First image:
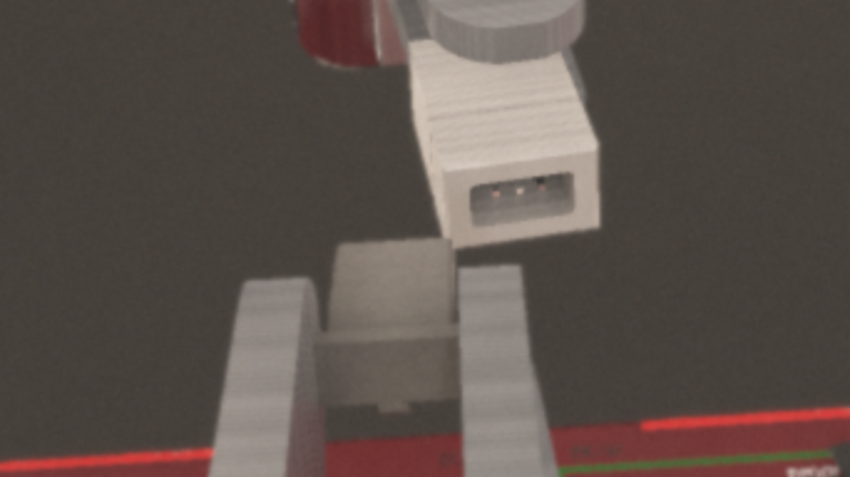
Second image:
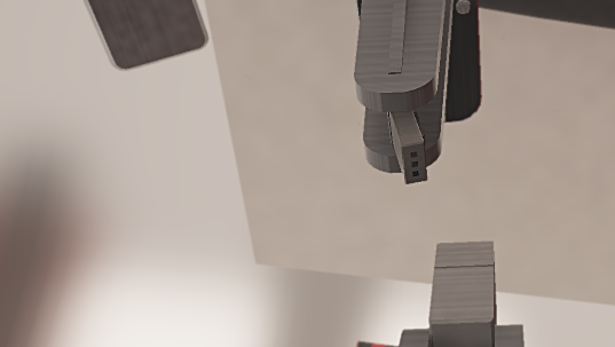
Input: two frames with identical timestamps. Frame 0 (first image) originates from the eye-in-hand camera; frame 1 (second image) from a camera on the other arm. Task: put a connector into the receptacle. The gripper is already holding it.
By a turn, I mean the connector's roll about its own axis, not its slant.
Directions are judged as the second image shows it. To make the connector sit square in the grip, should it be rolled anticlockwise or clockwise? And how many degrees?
0°
